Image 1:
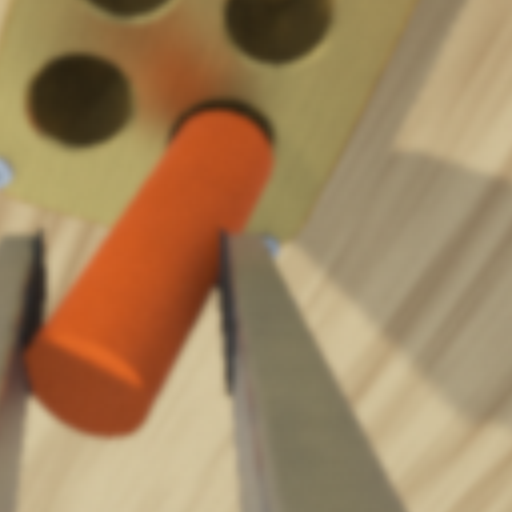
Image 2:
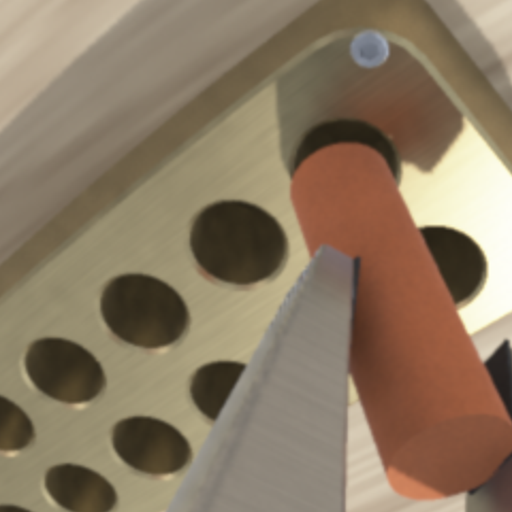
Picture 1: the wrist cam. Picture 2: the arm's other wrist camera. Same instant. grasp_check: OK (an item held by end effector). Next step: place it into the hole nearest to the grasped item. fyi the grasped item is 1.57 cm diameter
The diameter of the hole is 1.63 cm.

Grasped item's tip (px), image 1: (224, 156)
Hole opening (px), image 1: (222, 147)
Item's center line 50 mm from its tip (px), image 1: (95, 371)
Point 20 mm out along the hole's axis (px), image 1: (231, 217)
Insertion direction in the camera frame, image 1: [0.00, -0.56, 0.83]
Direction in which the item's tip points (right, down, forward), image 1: [0.35, -0.56, 0.75]
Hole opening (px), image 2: (345, 169)
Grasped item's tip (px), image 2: (340, 185)
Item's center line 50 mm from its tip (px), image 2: (444, 438)
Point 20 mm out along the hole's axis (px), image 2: (333, 234)
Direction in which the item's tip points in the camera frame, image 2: [-0.31, -0.67, 0.67]
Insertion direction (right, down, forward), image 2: [0.00, -0.56, 0.83]
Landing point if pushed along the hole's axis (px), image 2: (342, 173)
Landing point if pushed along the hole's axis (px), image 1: (222, 143)
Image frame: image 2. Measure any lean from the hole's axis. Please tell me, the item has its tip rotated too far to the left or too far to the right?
Too far to the left.
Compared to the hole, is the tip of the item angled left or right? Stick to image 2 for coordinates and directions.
Left.
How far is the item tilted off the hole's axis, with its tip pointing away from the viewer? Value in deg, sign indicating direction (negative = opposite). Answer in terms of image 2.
-6
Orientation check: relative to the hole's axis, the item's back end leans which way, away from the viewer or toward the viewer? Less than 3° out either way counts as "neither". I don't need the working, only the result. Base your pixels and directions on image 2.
Away
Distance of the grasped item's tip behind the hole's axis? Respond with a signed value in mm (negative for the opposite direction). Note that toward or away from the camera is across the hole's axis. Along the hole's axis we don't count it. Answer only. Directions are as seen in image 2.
0.8
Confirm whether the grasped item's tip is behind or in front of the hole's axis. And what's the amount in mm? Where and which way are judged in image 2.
Behind, 0.8 mm
